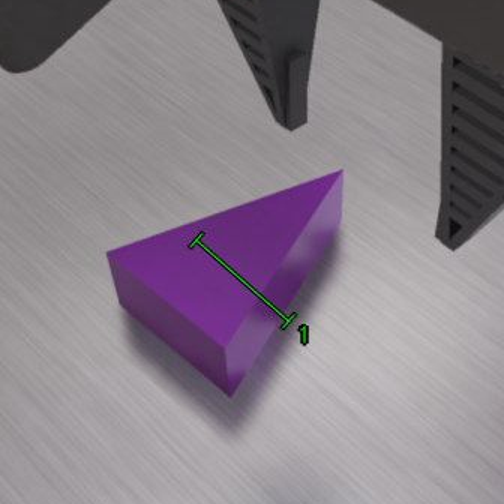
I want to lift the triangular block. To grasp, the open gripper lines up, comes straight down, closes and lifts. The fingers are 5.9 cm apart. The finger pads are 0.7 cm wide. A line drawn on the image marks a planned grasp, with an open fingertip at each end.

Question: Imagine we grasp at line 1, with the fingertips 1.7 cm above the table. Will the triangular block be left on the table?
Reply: No
